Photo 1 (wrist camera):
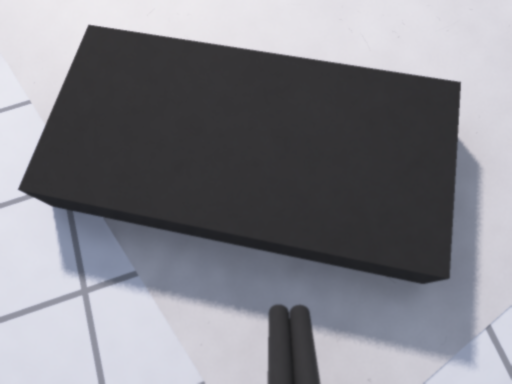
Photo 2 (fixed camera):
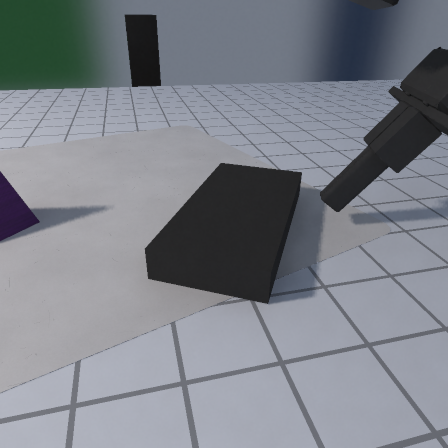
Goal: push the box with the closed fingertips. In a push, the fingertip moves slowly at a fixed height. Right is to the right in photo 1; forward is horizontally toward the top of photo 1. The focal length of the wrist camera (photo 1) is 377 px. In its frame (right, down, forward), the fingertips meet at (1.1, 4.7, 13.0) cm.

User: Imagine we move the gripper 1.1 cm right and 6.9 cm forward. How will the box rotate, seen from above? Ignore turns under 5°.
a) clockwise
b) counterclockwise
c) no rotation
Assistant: b

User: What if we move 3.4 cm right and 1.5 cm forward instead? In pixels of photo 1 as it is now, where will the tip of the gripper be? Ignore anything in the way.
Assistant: (382, 282)
